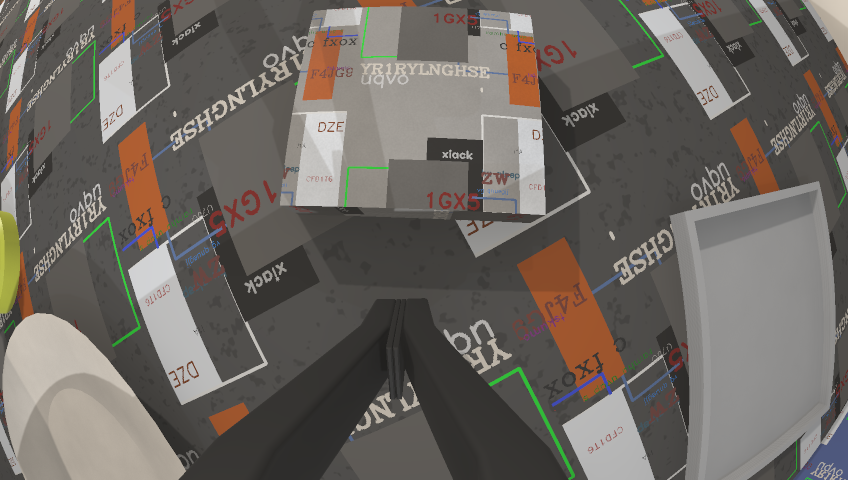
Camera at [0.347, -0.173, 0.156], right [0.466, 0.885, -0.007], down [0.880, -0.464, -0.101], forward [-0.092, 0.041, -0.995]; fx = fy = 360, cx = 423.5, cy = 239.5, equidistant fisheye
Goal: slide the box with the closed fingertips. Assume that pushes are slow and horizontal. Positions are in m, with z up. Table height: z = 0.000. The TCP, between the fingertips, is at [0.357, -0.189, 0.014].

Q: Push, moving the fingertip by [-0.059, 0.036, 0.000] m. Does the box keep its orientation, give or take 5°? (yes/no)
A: yes
